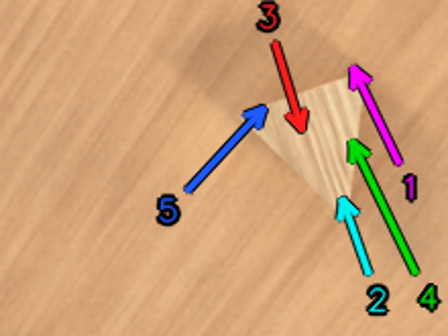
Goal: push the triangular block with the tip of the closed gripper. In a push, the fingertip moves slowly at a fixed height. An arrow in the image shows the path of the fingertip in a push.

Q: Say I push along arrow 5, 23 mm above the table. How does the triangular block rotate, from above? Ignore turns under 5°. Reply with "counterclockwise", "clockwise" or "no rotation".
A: clockwise
